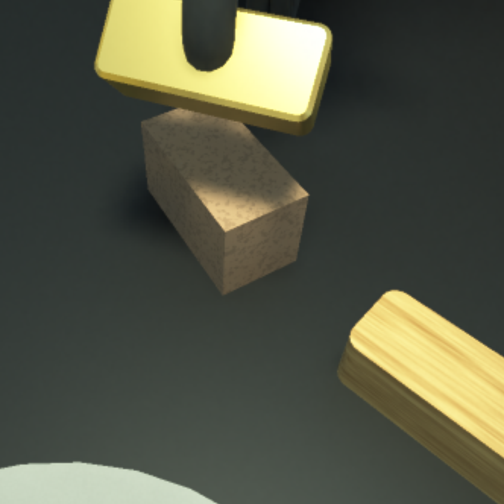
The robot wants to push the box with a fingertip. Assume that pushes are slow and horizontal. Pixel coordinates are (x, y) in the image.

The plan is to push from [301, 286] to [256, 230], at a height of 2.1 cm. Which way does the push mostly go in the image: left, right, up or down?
up

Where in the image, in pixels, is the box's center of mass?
[219, 191]

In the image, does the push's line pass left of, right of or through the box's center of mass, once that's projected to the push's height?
Through it

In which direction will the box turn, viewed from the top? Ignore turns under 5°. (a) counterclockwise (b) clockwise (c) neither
c
